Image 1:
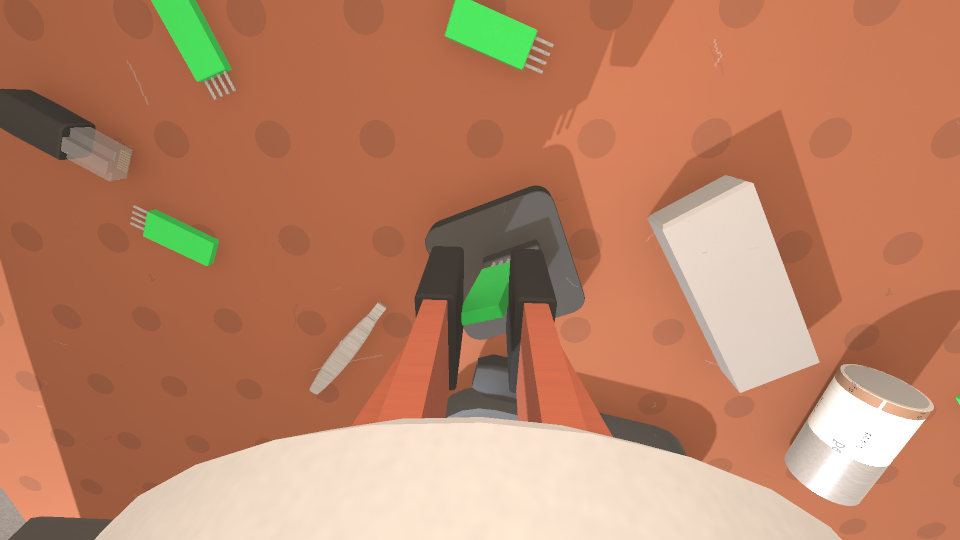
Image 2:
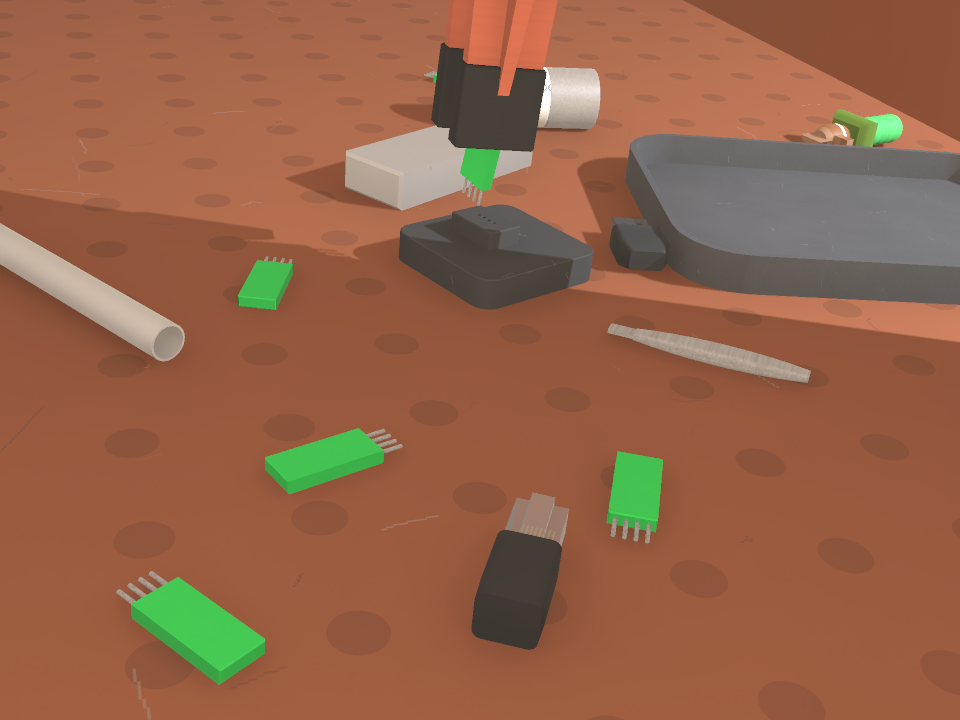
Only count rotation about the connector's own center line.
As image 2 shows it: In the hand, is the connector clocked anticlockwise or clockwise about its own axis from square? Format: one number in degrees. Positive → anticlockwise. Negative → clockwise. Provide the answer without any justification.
24
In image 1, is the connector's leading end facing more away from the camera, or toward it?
away
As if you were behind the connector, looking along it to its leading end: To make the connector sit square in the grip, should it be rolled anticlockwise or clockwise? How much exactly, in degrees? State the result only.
clockwise, 24°
